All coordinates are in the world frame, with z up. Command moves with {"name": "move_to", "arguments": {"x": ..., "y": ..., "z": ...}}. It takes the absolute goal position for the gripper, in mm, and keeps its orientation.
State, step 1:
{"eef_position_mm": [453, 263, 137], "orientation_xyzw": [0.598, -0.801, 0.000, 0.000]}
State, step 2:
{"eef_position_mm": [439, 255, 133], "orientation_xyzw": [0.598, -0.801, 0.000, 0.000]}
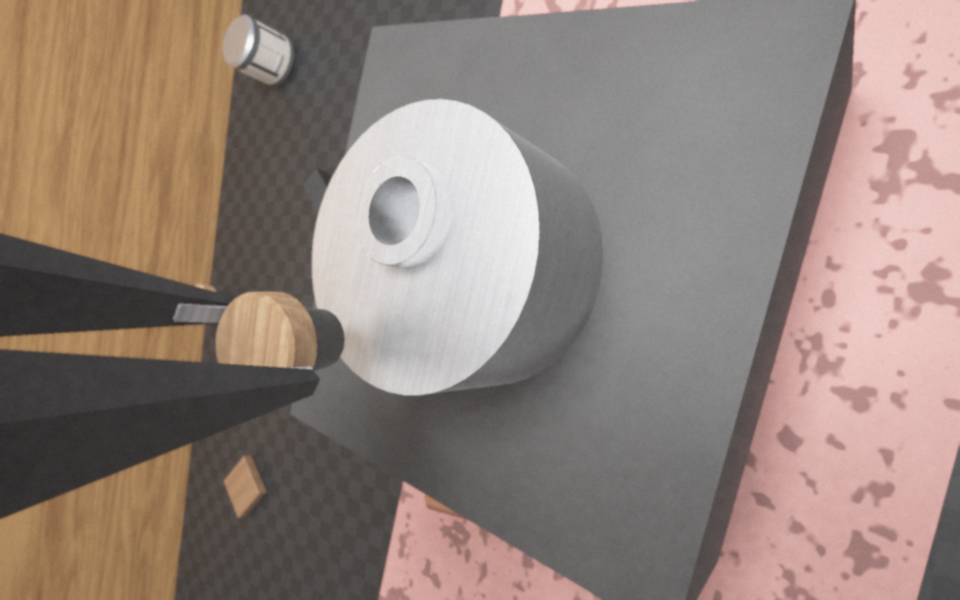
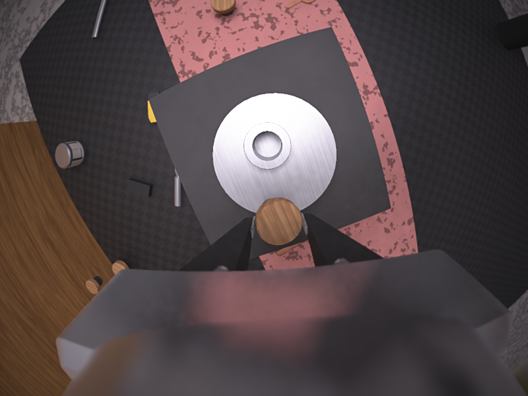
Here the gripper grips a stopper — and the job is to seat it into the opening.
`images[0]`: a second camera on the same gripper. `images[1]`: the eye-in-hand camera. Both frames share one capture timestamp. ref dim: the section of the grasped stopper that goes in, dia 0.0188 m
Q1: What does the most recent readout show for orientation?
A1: [0.598, -0.801, 0.000, 0.000]
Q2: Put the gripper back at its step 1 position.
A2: {"name": "move_to", "arguments": {"x": 453, "y": 263, "z": 137}}
